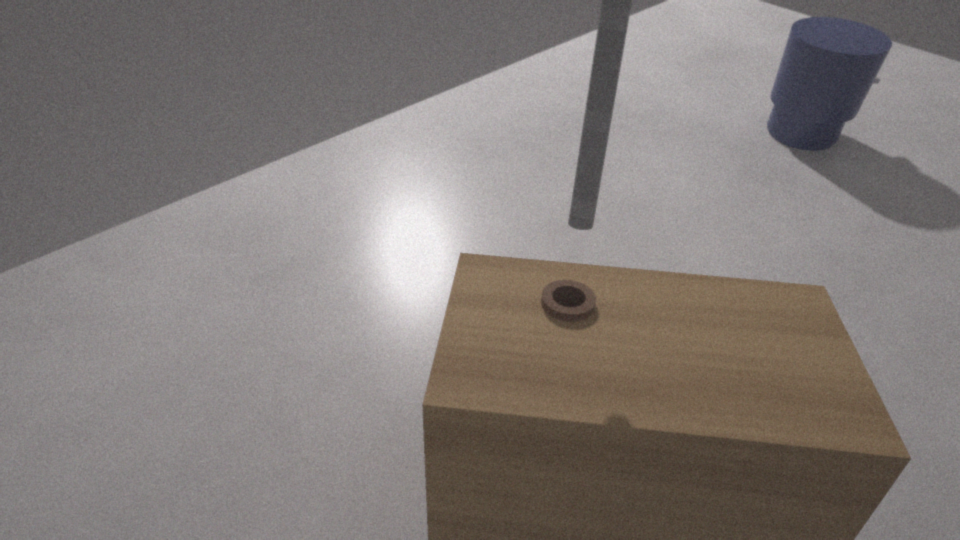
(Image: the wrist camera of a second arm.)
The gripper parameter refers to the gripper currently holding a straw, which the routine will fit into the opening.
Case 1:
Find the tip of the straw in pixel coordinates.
(580,224)

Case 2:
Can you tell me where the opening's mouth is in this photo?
(568,296)

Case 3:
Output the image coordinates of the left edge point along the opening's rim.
(552,293)

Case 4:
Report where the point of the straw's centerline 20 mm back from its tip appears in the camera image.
(598,113)

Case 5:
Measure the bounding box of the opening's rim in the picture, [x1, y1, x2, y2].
[551, 285, 585, 307]

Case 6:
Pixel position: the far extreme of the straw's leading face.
(581,219)

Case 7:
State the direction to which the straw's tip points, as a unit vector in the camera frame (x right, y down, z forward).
[-0.07, 0.87, 0.48]

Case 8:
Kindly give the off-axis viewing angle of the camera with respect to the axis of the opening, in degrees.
51

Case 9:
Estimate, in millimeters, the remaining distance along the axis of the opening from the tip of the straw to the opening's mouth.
19 mm

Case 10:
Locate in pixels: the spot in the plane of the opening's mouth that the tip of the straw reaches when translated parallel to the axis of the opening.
(568,307)

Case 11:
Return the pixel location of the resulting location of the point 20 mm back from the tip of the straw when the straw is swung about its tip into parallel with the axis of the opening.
(595,119)

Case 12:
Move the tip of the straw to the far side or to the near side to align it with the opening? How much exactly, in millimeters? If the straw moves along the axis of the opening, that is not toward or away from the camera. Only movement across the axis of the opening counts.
4 mm to the far side

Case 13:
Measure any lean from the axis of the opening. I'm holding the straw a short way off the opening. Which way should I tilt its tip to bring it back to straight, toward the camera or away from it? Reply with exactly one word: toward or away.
away

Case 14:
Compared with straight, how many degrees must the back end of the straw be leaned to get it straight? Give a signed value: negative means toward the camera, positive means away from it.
-9°
